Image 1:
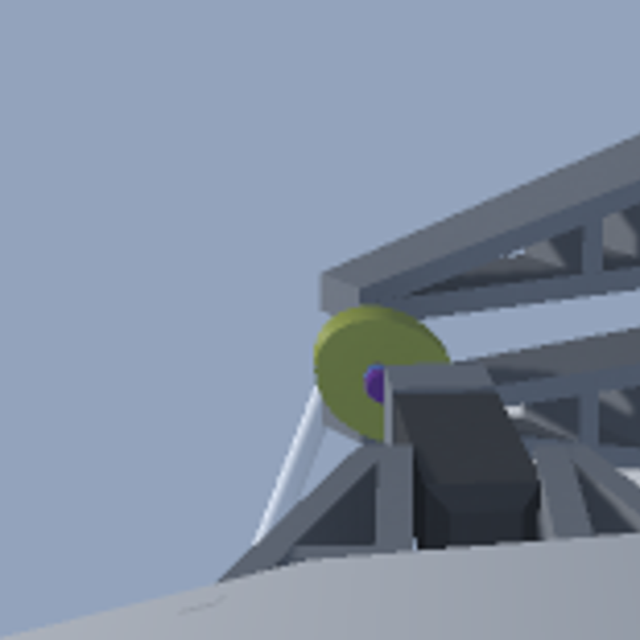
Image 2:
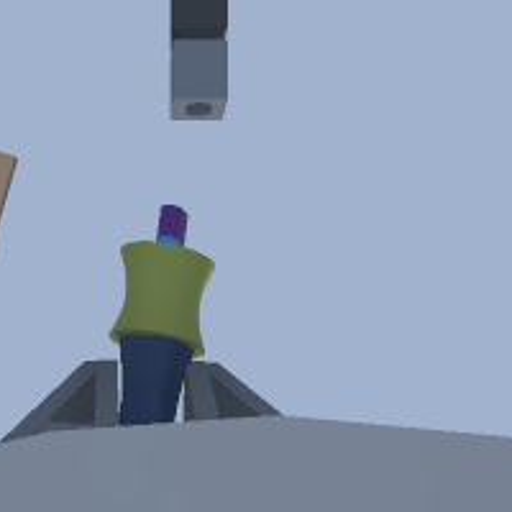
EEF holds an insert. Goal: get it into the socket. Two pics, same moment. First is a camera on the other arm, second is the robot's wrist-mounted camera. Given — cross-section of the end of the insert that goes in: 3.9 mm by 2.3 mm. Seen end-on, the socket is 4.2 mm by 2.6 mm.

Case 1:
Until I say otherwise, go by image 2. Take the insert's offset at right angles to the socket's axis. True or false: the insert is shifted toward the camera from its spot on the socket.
False

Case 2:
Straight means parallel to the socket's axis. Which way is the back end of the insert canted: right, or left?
It's canted left.

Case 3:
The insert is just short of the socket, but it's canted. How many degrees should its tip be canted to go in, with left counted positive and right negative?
+7°

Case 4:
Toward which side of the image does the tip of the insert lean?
Right

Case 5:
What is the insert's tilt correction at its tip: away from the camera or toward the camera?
The tip needs 3° toward the camera.

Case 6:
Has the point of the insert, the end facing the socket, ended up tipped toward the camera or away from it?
Away from it

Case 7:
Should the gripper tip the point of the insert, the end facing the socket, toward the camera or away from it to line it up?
Toward the camera

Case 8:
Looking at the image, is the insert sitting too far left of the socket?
Yes

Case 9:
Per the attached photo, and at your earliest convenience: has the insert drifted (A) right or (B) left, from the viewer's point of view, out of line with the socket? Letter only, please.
B

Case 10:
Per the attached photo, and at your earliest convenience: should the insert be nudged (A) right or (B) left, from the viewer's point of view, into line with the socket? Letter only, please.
A
